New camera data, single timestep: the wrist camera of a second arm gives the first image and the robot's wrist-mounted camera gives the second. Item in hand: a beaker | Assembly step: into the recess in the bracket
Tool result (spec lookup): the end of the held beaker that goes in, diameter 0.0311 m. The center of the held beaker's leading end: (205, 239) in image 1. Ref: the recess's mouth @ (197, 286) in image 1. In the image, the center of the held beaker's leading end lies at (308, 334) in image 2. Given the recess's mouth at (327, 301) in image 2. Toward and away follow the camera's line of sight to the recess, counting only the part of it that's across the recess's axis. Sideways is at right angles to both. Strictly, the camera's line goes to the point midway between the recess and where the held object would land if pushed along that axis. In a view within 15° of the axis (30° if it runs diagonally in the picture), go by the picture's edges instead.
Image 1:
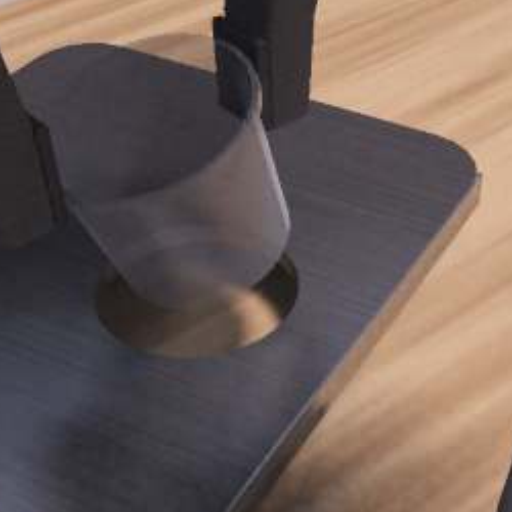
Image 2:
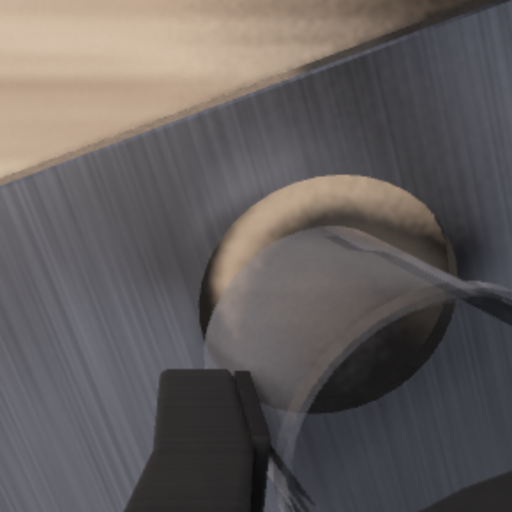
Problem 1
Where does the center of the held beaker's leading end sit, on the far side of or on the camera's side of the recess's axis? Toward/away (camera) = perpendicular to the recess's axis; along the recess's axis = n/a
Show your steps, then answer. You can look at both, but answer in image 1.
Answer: Image 1: leading end at (205, 239), recess at (197, 286)
Image 2: leading end at (308, 334), recess at (327, 301)
Let g be the gap along the axis, d the offset away from image 1's camera, and s the offset to the right in image 1
s ≈ 2.5 mm
In image 1 it looks 8.1 mm out along the axis: 0.77 g + 0.64 d - 0.01 s = 8.1
In image 2 it looks -4.3 mm across the axis (right is positive): -0.89 d - 0.45 s = -4.3
Solving: g = 7.6 mm, d = 3.6 mm
=> far side
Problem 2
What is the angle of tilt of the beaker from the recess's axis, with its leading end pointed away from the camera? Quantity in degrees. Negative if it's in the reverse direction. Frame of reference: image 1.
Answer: 9
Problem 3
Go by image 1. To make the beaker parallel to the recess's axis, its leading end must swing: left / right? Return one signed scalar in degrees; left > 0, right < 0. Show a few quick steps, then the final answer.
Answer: Leading end at (205, 239)
30 mm back along its center line: (141, 114)
If it were straight, that would be at (188, 89)
The difference has a component of 49.1 px left
At about 6.45 px/mm, that's 49.1 / 6.45 = 7.6 mm
Its tail end leans asin(7.6 / 30) = 15° that way, so its leading end points right
=> 15
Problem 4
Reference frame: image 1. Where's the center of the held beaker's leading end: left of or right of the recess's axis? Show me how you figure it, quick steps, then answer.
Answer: Leading end at (205, 239), recess at (197, 286)
Gap along the axis ≈ 7.6 mm
Pushed straight in, it lands at (209, 272)
Its miss has a component of 13.7 px right
Scale that way ≈ 5.56 px/mm
Offset = 13.7 / 5.56 = 2.5 mm
=> right
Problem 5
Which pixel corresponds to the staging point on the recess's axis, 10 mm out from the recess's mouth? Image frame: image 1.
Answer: (191, 242)
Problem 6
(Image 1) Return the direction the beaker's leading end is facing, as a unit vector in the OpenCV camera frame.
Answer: [0.20, 0.57, 0.80]
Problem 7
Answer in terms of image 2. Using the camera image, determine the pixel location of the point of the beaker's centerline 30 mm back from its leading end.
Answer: (430, 440)
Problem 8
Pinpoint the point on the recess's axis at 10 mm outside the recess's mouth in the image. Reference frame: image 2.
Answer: (342, 329)
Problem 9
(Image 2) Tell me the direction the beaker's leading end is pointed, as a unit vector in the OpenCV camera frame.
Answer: [-0.29, -0.48, 0.83]
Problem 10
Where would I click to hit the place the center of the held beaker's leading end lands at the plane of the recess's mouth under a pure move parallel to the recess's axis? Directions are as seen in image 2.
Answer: (298, 312)
